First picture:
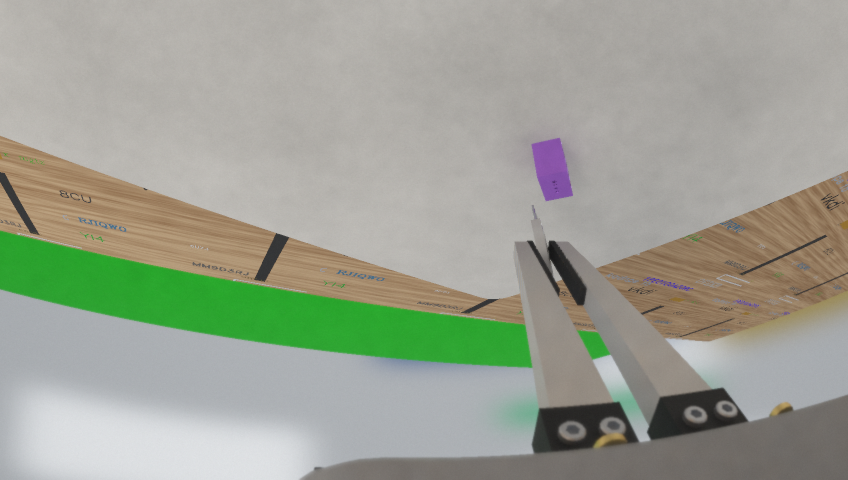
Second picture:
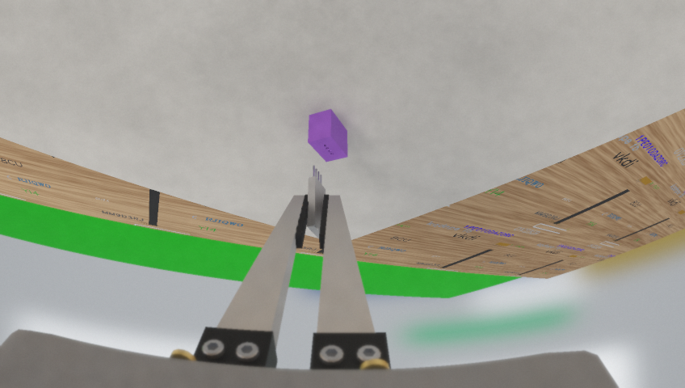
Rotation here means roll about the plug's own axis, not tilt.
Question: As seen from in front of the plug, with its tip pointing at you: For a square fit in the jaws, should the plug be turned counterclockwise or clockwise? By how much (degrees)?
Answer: 22° counterclockwise

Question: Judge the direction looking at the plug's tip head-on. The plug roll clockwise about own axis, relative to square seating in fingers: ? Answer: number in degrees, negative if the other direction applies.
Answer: 22

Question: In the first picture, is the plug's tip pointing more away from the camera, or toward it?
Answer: Away

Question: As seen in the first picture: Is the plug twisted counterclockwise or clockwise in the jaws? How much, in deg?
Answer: 22° counterclockwise

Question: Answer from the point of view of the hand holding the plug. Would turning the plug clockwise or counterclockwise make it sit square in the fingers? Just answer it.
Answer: Clockwise
